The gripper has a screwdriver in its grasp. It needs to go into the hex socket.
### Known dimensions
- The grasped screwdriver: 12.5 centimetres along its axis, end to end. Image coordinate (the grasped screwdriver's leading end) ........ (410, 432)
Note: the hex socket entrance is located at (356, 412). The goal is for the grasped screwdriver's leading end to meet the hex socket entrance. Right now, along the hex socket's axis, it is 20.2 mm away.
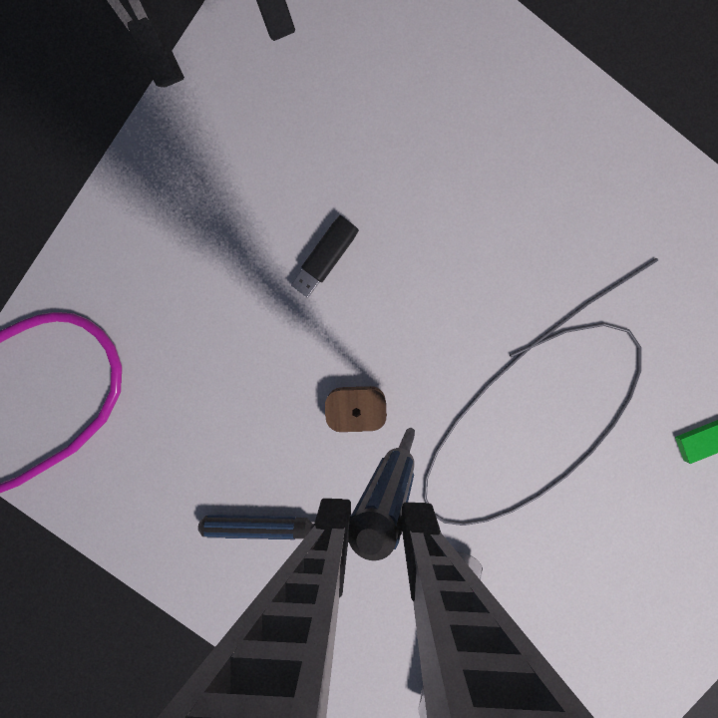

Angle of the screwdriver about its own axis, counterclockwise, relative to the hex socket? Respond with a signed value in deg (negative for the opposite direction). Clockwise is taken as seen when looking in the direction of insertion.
-5

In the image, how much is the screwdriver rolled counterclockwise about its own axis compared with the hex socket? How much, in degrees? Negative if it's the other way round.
-5

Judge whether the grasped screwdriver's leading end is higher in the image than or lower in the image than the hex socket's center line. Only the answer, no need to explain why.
Lower

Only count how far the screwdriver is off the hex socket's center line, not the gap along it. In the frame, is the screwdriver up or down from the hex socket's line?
It's down from the line in the frame.

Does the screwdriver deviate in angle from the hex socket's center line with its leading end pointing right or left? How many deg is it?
10 degrees right

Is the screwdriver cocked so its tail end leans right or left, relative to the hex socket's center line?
Left

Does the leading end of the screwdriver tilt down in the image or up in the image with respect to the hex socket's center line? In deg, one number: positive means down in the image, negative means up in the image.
4

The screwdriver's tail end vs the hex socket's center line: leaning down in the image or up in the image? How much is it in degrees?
4 degrees up

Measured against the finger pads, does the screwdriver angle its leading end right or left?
Right
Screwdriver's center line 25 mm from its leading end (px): (406, 443)
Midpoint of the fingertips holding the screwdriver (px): (376, 513)
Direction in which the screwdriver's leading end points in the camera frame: [0.19, -0.03, 0.98]
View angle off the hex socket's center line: 13 degrees
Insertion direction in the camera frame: [0.02, -0.10, 1.00]
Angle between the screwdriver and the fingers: 10 degrees
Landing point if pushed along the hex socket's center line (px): (407, 422)
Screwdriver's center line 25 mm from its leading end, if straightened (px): (415, 446)
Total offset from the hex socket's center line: 30.6 mm
